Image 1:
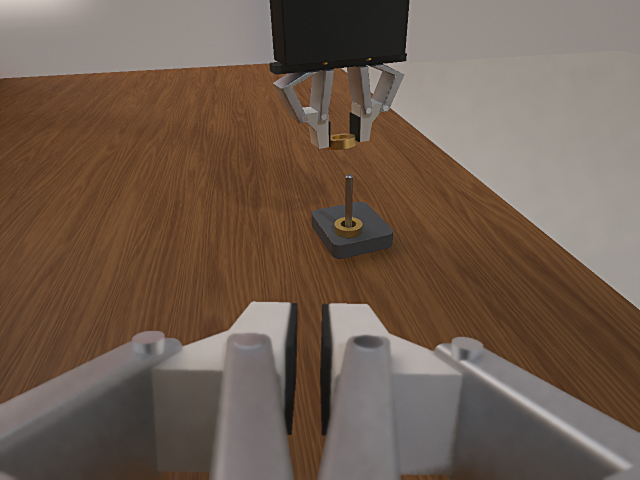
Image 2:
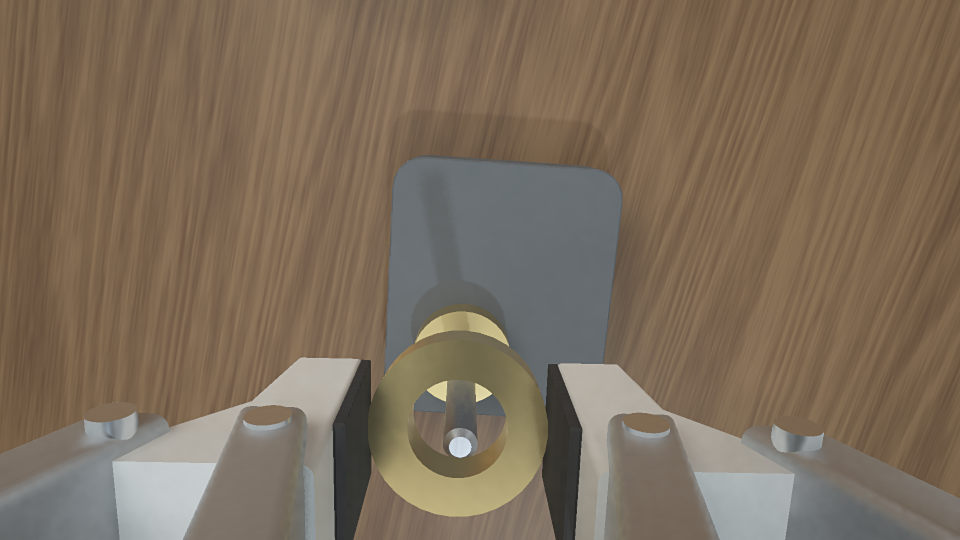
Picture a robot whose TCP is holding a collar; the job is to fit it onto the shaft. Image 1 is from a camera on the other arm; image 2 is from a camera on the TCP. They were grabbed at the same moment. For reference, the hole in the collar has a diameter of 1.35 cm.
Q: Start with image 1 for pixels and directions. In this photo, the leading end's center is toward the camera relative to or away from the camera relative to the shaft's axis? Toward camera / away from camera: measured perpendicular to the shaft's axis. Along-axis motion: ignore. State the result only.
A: away

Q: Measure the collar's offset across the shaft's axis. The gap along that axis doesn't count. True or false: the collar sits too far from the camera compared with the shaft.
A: True

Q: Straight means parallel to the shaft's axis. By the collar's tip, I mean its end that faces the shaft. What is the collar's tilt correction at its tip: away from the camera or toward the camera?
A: The tip needs 6.1° away from the camera.

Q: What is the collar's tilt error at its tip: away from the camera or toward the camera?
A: The tip is off by 6.1° toward the camera.

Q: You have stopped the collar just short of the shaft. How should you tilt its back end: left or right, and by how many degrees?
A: Right, 5.0°

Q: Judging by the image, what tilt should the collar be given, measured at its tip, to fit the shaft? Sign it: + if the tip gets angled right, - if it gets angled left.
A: -5.0°

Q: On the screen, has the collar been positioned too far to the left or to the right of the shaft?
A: It has been positioned too far to the left.
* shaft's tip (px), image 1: [349, 175]
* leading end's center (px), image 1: [340, 146]
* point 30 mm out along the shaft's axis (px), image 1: [349, 138]
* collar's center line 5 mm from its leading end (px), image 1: [340, 140]
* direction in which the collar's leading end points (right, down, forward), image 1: [0.10, 0.89, 0.44]
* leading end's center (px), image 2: [459, 412]
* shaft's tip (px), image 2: [460, 447]
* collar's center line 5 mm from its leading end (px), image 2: [458, 423]
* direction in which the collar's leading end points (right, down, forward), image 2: [0.02, -0.08, 1.00]
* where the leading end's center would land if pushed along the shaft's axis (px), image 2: [460, 364]
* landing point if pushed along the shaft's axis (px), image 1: [340, 168]
